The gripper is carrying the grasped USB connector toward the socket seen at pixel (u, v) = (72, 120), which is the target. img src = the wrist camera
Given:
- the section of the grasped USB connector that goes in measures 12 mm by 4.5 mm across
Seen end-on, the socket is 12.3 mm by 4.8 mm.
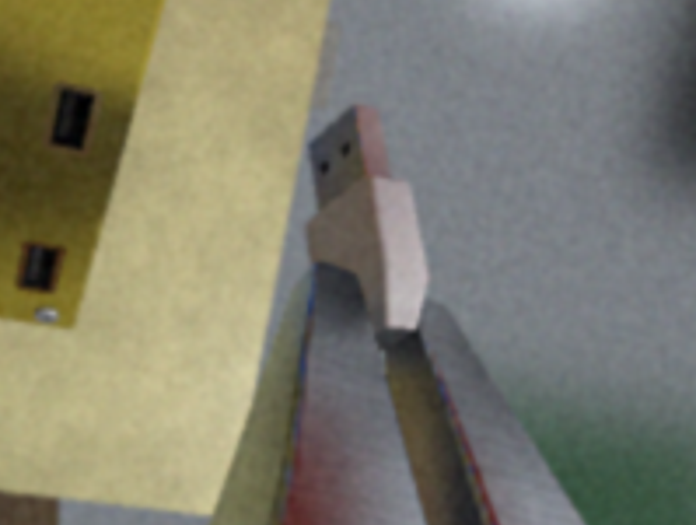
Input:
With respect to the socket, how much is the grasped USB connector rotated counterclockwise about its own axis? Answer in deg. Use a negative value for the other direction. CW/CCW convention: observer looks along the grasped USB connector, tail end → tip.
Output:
-14
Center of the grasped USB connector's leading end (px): (342,126)
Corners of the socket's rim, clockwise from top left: (61,87), (96,94), (82,150), (49,144)
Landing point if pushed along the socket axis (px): (342,112)
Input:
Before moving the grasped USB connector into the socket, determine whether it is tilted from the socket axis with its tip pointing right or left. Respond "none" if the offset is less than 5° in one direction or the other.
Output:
Left
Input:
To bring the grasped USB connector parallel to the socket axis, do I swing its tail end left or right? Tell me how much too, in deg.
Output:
9° left
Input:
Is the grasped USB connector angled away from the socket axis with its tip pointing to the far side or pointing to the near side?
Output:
Near side
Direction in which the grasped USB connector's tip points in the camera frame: [-0.14, -0.83, 0.53]
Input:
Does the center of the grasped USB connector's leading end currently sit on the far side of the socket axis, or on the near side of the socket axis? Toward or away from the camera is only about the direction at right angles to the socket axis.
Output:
Near side
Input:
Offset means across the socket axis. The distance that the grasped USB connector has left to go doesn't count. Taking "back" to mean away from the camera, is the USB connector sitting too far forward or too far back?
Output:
too far forward
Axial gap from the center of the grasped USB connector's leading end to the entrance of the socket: 2.7 mm
